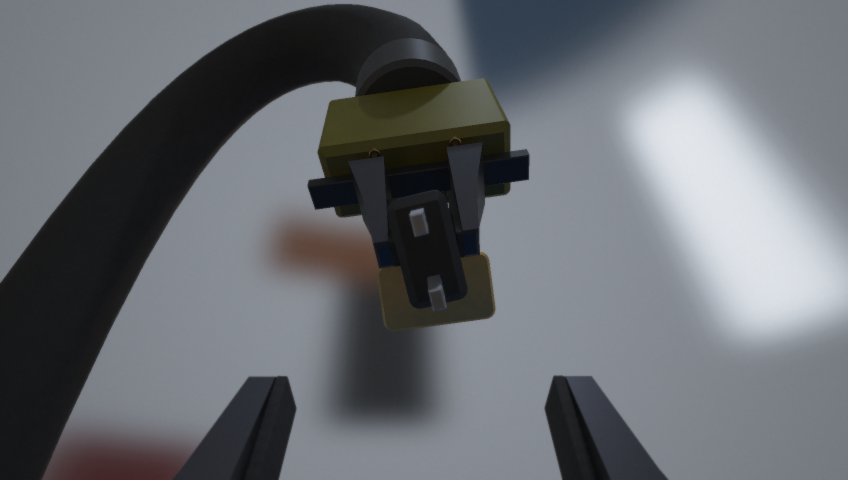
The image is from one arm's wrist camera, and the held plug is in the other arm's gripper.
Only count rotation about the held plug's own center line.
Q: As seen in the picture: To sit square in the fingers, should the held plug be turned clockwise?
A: Yes

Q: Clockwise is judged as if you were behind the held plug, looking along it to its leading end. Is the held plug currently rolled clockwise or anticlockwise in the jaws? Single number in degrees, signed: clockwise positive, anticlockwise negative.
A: 6
